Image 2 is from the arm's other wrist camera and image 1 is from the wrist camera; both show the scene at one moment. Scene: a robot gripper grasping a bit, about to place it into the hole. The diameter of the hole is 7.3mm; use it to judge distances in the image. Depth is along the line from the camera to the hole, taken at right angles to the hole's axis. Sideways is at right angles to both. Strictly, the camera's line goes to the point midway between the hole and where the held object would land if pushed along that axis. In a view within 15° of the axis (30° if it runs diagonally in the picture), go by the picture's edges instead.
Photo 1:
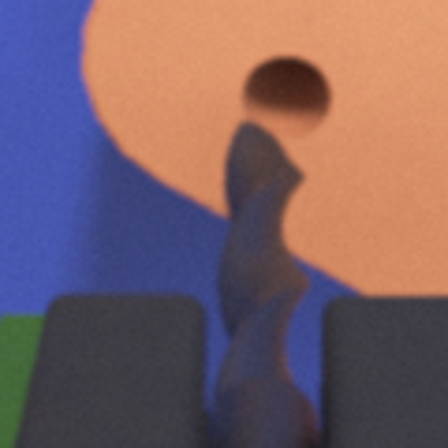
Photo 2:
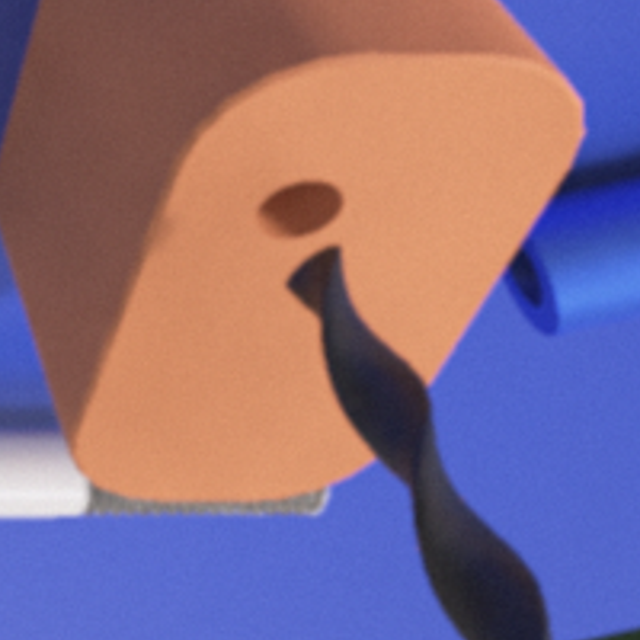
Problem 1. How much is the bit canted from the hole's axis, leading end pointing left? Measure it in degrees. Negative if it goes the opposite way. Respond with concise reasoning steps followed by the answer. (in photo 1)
Leading end at (264, 150)
30 mm back along its center line: (263, 366)
If it were straight, that would be at (249, 364)
The difference has a component of 14.6 px right
At about 16.6 px/mm, that's 14.6 / 16.6 = 0.9 mm
Its back end leans asin(0.9 / 30) = 2° that way, so its leading end points left
Answer: 2
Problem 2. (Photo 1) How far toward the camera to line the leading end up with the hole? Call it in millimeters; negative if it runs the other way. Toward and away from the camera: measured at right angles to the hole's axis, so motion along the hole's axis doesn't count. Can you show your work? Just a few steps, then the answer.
Photo 1: leading end at (264, 150), hole at (286, 97)
Photo 2: leading end at (313, 267), hole at (299, 210)
Let g be the gap along the axis, d the offset away from photo 1's camera, and s the offset to the right in photo 1
s ≈ -1.5 mm
In photo 1 it looks 4.1 mm out along the axis: 0.4 g + 0.92 d + 0.01 s = 4.1
In photo 2 it looks 4.6 mm out along the axis: 0.78 g - 0.08 d + 0.62 s = 4.6
Solving: g = 7.2 mm, d = 1.3 mm
Answer: 1.3
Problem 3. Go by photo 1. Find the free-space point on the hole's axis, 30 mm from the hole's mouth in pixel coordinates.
(277, 285)
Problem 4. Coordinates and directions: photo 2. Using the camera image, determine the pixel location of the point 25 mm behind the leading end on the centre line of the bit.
(462, 545)
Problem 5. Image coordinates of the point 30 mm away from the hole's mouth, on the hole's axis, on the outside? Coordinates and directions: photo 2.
(470, 516)
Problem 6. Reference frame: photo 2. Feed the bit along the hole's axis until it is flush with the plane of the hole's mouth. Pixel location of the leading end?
(279, 205)
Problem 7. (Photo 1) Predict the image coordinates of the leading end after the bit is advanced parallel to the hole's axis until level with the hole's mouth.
(267, 112)
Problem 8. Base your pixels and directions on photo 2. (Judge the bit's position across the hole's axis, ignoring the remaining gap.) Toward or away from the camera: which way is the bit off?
Toward the camera
